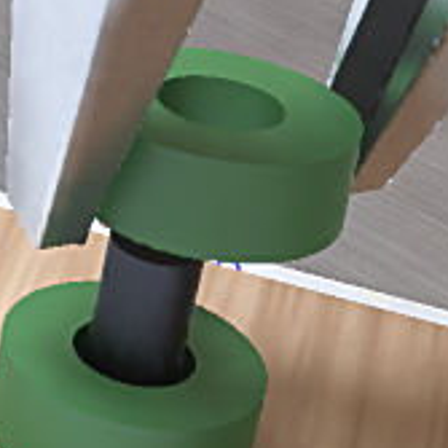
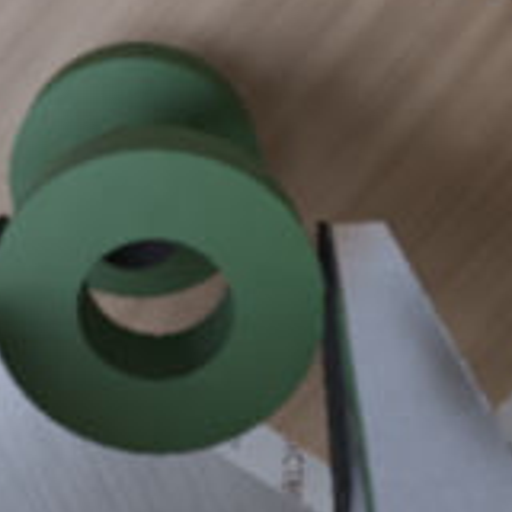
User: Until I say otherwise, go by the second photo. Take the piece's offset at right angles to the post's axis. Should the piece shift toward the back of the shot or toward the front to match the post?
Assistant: Toward the front
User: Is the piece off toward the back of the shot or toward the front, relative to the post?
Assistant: Toward the back
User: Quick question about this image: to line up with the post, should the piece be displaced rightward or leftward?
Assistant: It should be displaced leftward.
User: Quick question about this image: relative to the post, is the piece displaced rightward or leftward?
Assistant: It's displaced rightward.
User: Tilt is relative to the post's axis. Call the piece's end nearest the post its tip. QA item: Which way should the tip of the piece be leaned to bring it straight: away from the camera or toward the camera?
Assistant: The tip should be leaned 3.1° toward the camera.
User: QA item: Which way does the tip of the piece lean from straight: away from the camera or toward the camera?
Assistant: The tip leans 3.1° away from the camera.
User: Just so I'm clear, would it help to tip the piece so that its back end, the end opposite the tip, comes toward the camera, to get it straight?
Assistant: No
